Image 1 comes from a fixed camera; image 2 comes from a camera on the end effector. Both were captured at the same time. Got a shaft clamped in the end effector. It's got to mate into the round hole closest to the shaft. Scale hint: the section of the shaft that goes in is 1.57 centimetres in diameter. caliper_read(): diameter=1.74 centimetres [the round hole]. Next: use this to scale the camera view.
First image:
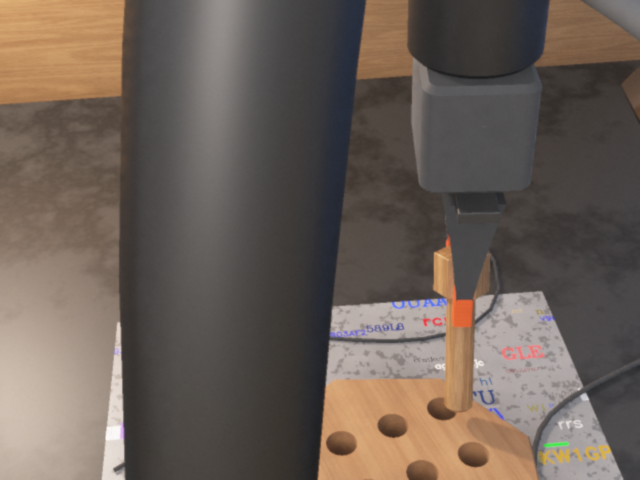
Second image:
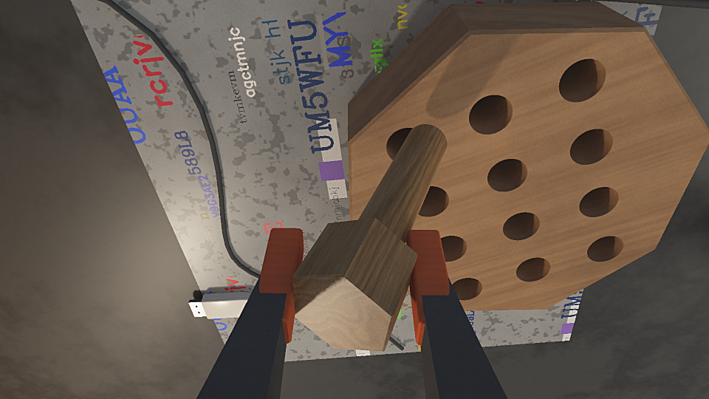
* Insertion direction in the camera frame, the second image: [-0.01, -0.59, 0.81]
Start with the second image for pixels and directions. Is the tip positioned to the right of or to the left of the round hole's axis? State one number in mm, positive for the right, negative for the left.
8.9
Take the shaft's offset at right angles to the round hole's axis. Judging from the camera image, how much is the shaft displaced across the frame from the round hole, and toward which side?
8.9 mm toward the right
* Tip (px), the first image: (458, 407)
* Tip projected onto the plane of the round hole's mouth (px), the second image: (425, 129)
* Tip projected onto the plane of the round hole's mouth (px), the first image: (457, 418)
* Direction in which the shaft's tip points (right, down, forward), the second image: [0.36, -0.56, 0.74]
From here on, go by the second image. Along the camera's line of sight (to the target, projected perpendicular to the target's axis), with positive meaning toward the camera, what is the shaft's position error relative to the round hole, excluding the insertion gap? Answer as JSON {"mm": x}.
{"mm": 5.4}
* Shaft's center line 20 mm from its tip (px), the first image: (459, 375)
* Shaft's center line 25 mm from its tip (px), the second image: (411, 173)
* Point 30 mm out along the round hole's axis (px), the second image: (415, 187)
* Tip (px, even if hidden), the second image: (428, 140)
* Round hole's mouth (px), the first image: (442, 408)
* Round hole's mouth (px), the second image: (406, 146)
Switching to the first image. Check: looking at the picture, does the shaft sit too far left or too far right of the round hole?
Too far right
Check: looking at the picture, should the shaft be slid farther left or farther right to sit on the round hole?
Farther left
